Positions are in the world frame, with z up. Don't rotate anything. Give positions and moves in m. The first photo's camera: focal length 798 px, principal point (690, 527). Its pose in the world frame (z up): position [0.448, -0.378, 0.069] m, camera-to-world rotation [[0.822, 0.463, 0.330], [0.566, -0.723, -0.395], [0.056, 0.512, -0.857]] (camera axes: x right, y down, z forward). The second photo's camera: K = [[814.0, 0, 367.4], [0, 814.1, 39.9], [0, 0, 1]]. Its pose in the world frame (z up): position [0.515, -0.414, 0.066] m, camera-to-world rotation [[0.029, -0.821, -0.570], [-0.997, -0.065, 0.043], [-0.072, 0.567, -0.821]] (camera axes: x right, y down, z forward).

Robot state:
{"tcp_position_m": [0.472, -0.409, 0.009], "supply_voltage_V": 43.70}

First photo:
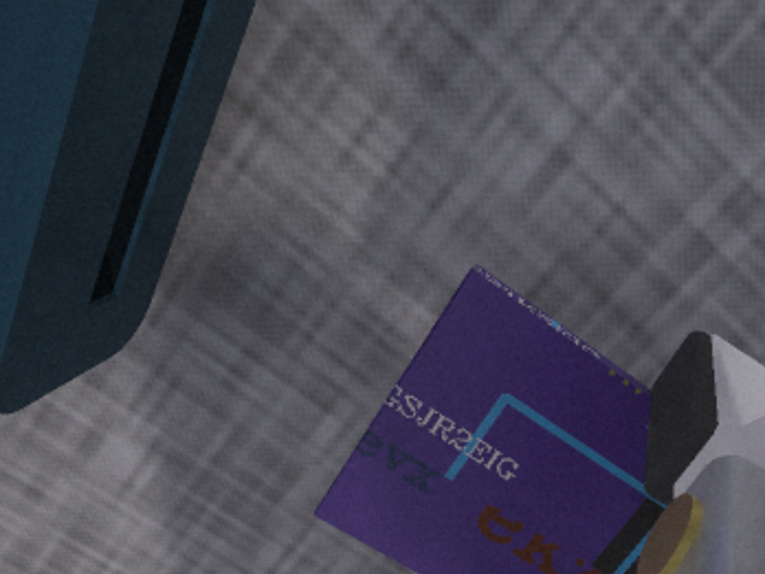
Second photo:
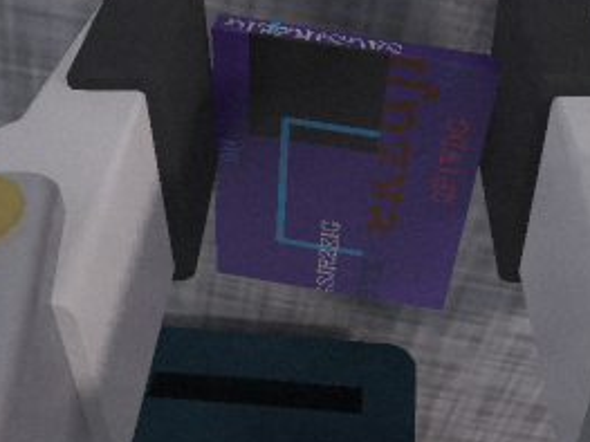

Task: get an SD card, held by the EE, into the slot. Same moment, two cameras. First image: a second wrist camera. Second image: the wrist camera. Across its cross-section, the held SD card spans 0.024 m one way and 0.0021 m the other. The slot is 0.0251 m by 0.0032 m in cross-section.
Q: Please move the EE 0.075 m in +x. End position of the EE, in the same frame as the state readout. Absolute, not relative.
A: [0.547, -0.409, 0.009]
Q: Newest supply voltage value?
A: 43.70 V
